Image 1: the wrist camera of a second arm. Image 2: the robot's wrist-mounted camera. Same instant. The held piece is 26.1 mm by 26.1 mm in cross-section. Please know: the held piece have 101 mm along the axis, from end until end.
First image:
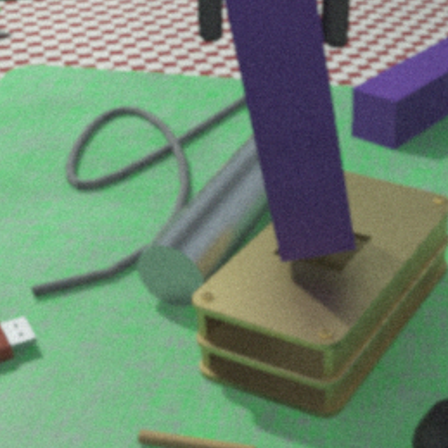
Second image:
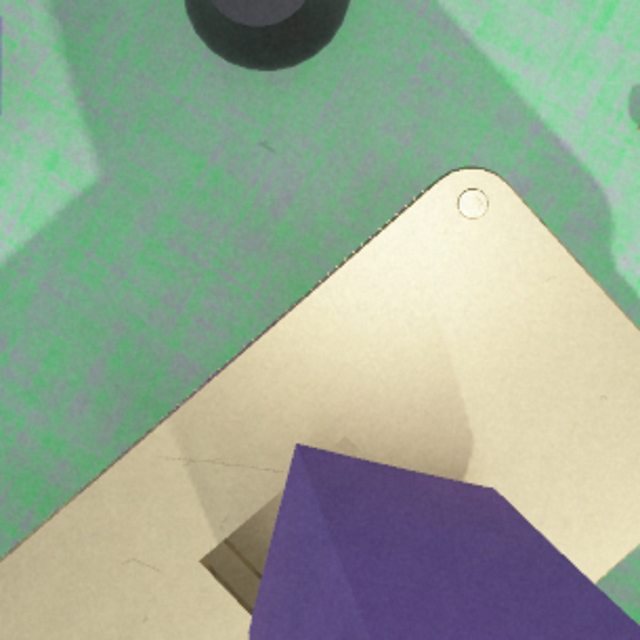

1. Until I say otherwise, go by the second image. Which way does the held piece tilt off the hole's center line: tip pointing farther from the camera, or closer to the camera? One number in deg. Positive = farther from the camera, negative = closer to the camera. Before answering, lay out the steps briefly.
Tip at (371, 562)
20 mm back along its center line: (396, 612)
If it were straight, that would be at (370, 610)
The difference has a component of 1.1 px farther from the camera
At about 8.25 px/mm, that's 1.1 / 8.25 = 0.1 mm
Its back end leans asin(0.1 / 20) = 0° that way
=> 0
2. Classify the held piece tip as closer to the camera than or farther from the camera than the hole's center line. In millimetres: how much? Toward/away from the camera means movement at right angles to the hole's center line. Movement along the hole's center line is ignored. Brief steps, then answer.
The second image: tip at (371, 562), hole at (340, 572)
The first image: tip at (315, 235), hole at (323, 245)
Let g be the gap along the axis, d the offset away from the second image's camera, and s the offset to the right in the second image
s ≈ 4.0 mm
In the second image it looks -1.8 mm out along the axis: 0.28 g + 0.96 d - 0.04 s = -1.8
In the first image it looks 3.5 mm out along the axis: 0.85 g + 0.52 d - 0.14 s = 3.5
Solving: g = 7.1 mm, d = -3.8 mm
=> 3.8 mm closer
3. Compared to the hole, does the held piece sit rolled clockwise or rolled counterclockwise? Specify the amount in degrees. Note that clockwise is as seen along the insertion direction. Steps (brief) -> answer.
Across its tip, its midline runs from (271, 539) to (469, 581)
Matched to the hole, that would run from (301, 491) to (440, 628)
So it's rolled about 33° counterclockwise
=> 33° counterclockwise
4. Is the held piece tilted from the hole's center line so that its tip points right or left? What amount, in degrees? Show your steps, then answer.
Tip at (371, 562)
20 mm back along its center line: (396, 612)
If it were straight, that would be at (370, 610)
The difference has a component of 25.7 px right
At about 9.04 px/mm, that's 25.7 / 9.04 = 2.8 mm
Its back end leans asin(2.8 / 20) = 8° that way, so its tip points left
=> 8° left
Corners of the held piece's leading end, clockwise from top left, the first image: (276, 222), (347, 209), (356, 249), (280, 262)
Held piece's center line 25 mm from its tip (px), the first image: (303, 174)
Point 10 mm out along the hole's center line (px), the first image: (322, 221)
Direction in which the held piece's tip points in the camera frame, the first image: [0.11, 0.77, 0.63]
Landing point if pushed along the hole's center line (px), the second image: (372, 547)
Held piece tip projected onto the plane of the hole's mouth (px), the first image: (315, 252)
